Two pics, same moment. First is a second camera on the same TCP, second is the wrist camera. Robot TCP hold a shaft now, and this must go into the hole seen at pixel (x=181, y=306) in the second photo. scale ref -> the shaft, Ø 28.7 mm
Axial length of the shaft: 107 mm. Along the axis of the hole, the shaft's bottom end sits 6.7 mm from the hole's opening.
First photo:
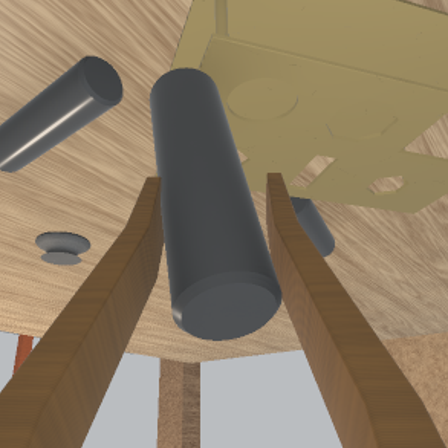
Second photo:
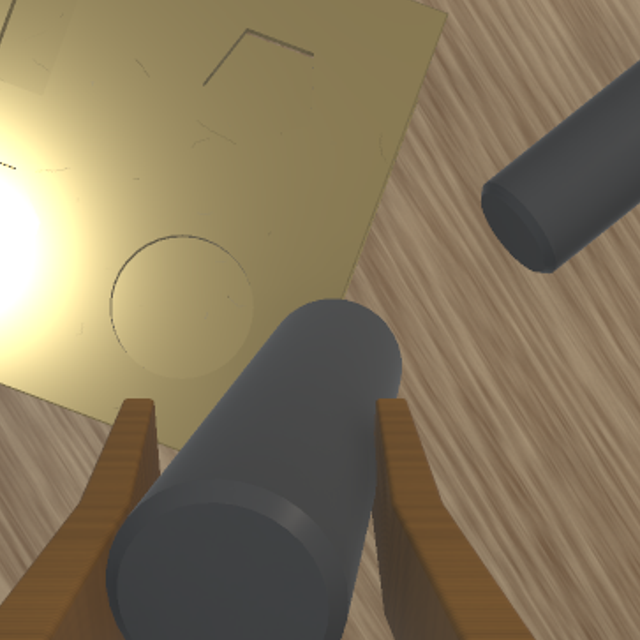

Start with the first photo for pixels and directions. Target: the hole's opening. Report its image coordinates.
[262, 102]
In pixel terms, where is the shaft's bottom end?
[184, 97]
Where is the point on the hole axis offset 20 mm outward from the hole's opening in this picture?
[264, 140]
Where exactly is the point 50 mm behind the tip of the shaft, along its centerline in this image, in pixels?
[199, 173]
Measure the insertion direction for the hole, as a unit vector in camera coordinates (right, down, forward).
[-0.02, -0.91, 0.42]
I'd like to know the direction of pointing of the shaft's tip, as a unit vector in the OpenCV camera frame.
[-0.17, -0.68, 0.71]
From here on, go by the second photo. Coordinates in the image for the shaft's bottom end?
[334, 364]
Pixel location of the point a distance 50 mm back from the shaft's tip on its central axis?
[298, 440]
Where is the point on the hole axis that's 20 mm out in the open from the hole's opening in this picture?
[170, 290]
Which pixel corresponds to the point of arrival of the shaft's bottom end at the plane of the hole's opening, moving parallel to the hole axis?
[333, 367]
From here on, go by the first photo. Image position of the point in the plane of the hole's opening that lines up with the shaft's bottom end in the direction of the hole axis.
[184, 85]
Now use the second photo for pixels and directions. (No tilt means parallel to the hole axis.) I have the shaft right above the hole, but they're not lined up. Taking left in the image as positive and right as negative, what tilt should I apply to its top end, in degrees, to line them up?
-9.3°
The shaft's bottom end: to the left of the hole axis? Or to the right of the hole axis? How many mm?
right, 33 mm
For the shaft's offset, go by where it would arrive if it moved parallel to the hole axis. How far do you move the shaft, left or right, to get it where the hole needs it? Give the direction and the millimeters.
33 mm left
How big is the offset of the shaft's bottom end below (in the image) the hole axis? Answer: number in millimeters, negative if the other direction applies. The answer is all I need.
13
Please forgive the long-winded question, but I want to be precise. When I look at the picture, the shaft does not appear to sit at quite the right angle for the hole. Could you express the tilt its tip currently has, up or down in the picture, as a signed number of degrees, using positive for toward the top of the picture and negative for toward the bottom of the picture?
+20.4°
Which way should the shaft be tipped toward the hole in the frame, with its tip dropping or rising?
dropping
